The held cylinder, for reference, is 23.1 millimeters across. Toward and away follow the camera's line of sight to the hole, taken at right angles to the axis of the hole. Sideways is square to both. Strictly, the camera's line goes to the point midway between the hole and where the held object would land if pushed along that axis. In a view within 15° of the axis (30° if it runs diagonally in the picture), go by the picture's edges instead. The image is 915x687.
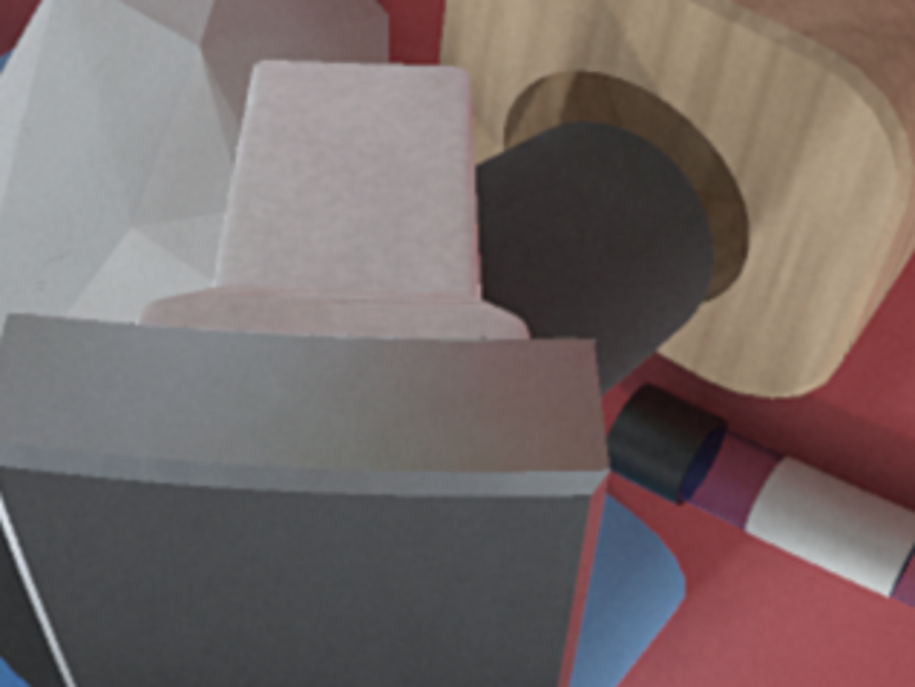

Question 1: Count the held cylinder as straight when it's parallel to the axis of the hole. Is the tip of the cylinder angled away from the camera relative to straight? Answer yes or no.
yes
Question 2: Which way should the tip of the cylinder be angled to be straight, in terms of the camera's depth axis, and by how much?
Toward the camera, 16°
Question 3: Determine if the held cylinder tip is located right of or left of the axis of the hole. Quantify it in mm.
Right, 1.6 mm
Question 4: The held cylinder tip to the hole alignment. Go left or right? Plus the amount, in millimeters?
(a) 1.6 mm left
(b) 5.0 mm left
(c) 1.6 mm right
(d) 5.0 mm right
a
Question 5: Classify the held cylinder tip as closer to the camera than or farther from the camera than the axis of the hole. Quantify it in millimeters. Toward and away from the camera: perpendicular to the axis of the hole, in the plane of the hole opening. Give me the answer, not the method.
Farther, 0.7 mm
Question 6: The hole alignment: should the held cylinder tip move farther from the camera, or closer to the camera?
Closer
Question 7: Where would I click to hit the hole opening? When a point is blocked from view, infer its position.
(621, 194)
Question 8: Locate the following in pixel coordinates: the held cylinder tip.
(607, 233)
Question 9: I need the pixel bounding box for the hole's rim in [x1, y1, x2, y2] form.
[503, 71, 749, 307]
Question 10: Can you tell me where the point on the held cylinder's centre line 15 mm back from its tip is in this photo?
(522, 288)
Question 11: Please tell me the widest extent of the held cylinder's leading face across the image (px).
214 px
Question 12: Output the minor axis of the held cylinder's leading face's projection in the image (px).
176 px
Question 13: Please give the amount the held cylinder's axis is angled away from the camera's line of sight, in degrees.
36 degrees
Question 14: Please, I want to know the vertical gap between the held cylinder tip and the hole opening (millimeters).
4.1 mm
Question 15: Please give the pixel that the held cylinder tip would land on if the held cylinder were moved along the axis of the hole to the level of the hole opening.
(630, 209)
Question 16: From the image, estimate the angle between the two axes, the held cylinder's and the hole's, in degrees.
18 degrees
